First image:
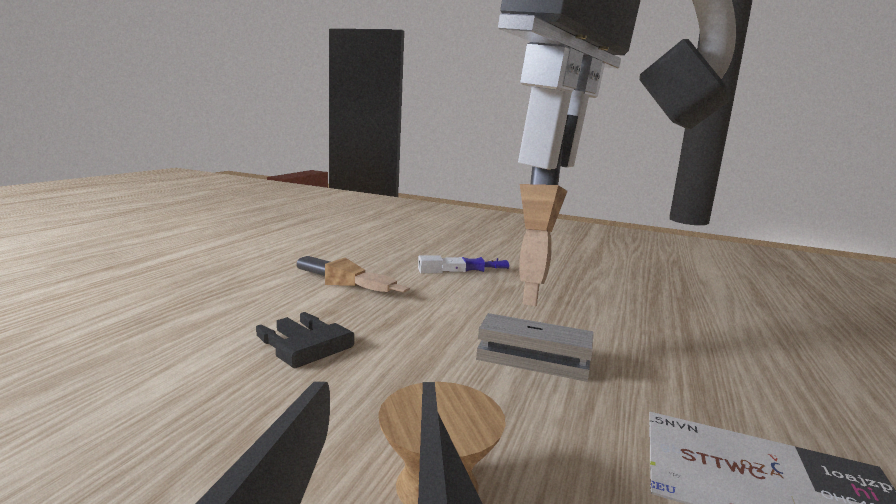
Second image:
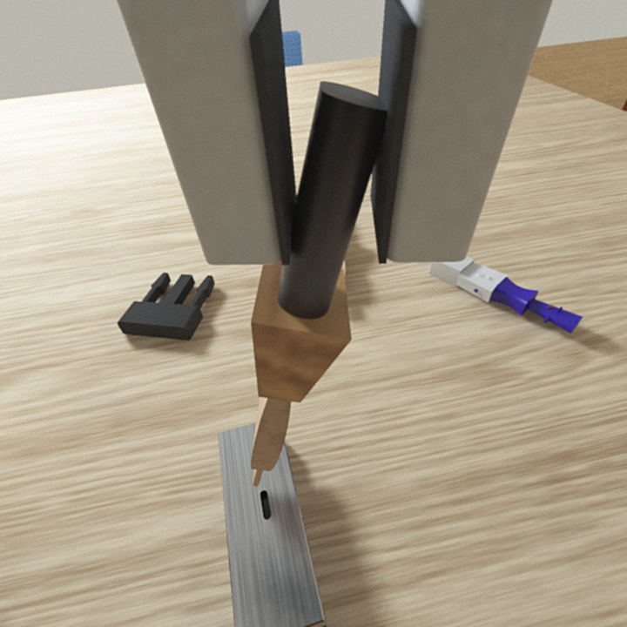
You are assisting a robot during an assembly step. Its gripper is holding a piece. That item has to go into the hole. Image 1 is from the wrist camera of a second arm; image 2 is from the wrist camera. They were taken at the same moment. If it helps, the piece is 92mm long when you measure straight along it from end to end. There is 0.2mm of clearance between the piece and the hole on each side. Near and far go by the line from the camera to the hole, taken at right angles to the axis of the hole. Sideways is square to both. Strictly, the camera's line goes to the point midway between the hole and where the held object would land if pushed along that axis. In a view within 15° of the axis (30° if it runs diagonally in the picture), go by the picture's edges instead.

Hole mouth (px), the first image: [534, 328]
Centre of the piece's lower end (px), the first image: [529, 305]
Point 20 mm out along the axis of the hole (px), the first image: [539, 292]
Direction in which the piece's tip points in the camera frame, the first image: [-0.12, 0.99, -0.03]
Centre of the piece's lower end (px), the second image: [257, 473]
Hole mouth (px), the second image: [265, 504]
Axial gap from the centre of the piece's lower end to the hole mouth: 12.1 mm
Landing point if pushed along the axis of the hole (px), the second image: [264, 490]
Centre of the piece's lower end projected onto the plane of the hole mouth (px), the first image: [527, 326]
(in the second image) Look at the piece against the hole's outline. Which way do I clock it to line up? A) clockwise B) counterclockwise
B
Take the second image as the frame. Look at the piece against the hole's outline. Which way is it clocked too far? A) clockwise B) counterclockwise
A
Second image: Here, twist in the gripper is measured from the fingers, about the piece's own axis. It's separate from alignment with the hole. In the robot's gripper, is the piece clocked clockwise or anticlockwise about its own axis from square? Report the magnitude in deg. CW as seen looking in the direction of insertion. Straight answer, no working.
2° anticlockwise
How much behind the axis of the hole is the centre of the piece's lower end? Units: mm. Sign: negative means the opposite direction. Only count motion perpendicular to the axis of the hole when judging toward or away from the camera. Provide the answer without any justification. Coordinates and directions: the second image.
3.8
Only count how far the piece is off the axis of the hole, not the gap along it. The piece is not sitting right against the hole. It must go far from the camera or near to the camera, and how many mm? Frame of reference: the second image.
Near to the camera, by 3.8 mm.
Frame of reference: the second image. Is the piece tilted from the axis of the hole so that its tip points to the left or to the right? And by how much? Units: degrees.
18° left
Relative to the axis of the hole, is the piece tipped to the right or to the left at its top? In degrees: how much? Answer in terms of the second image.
18° right
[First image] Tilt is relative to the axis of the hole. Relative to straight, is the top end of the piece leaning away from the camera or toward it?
It leans 18 degrees away from the camera.
